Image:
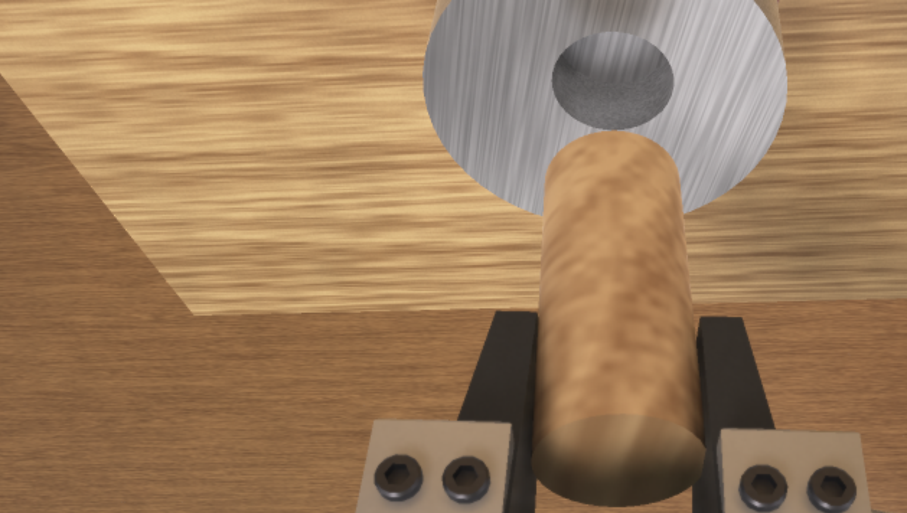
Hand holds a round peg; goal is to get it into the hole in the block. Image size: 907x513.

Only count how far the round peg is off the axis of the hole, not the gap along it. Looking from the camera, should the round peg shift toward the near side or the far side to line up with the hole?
Far side

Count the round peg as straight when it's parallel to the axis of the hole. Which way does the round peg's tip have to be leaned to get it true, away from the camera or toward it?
Toward

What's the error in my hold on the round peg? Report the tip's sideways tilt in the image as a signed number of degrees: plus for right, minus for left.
-2.3°
